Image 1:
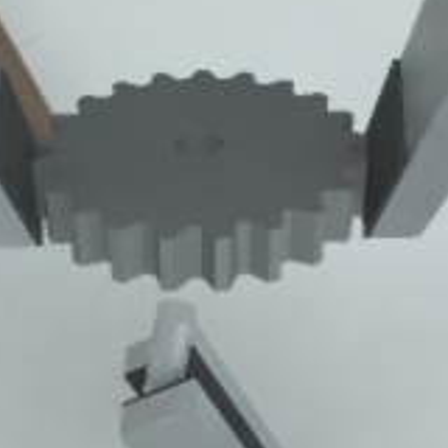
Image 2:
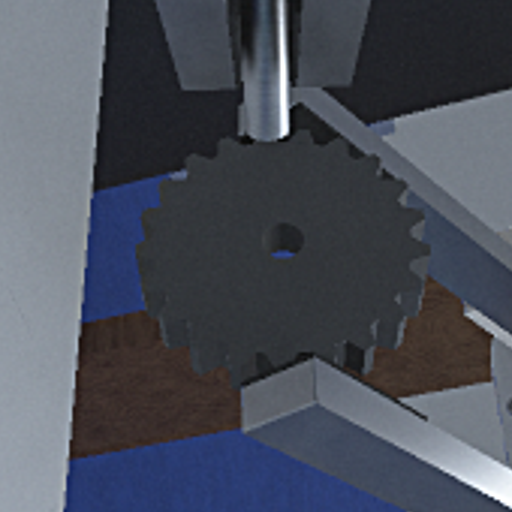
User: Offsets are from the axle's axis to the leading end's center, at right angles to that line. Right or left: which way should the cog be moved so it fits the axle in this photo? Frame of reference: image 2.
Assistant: left

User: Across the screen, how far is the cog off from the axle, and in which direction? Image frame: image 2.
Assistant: 2 mm to the right

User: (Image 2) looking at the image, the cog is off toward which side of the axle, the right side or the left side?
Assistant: the right side

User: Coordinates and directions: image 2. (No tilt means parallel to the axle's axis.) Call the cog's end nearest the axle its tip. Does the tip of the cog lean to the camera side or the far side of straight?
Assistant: It leans to the camera side, by 9°.
